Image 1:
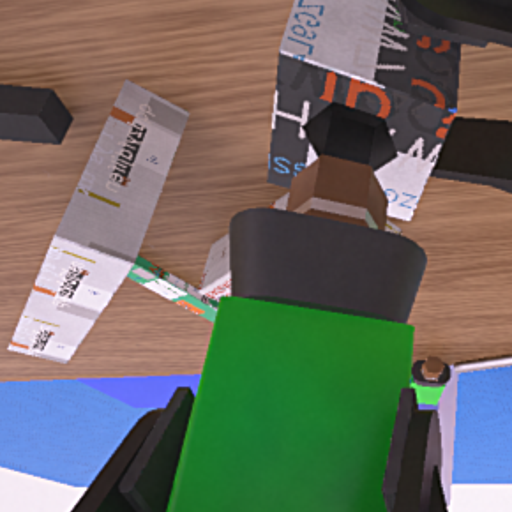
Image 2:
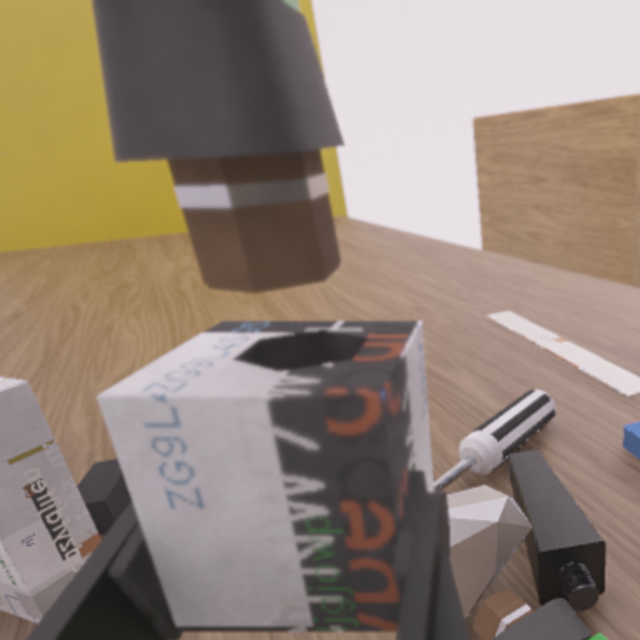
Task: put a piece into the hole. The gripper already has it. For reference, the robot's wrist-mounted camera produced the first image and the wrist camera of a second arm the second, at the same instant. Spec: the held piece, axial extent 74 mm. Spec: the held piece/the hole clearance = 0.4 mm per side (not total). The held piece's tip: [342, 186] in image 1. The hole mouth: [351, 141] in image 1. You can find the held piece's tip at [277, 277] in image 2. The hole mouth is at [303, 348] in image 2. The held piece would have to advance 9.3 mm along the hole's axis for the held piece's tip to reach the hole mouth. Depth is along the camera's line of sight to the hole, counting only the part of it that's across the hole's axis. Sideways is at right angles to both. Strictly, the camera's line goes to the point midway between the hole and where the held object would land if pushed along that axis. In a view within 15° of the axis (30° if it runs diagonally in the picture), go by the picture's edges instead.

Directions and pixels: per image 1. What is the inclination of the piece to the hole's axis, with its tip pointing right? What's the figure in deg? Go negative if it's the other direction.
-1

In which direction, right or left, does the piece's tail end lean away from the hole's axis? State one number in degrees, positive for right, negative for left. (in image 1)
1

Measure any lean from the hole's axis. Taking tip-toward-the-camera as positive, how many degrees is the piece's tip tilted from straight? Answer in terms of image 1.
3 degrees

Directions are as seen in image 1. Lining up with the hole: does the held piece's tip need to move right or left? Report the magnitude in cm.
Right, 0.01 cm

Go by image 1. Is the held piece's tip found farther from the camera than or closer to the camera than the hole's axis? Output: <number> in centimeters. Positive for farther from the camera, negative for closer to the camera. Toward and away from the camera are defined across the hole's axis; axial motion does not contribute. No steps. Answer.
0.18

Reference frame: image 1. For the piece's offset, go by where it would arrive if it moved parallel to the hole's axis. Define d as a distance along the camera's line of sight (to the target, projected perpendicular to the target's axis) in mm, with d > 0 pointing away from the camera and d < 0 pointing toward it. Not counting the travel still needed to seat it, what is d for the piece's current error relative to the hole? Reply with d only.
1.8

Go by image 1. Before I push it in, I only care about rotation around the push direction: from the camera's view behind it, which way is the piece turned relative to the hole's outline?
Counterclockwise

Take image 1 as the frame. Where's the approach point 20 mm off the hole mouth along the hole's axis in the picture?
[334, 227]

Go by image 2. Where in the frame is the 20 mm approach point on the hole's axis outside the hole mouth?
[276, 185]

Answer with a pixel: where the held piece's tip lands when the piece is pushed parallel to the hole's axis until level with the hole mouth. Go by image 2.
[290, 348]

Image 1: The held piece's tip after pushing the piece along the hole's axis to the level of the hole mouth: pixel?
[349, 148]

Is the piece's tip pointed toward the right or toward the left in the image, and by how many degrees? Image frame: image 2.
Toward the right, 3°
